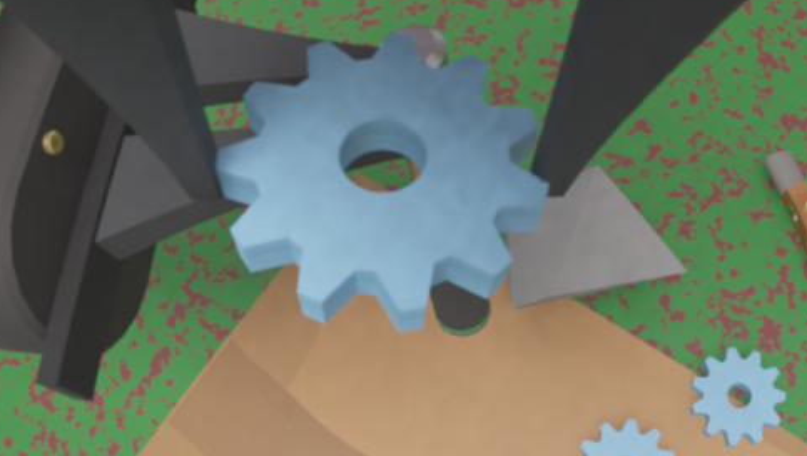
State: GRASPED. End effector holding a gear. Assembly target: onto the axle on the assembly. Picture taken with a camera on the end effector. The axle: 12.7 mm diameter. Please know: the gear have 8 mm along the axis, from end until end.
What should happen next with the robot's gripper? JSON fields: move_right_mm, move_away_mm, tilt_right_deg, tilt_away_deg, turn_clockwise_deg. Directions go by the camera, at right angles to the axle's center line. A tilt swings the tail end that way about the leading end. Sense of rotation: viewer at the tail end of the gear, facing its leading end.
{"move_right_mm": 10.4, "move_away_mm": 31.0, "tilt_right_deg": -10, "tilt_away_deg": -1, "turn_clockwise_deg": 0}
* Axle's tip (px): (411, 44)
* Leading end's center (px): (382, 183)
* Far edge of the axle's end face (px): (406, 26)
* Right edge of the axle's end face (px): (435, 38)
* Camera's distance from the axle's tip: 13.9 cm
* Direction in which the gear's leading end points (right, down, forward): [0.01, 0.43, 0.90]
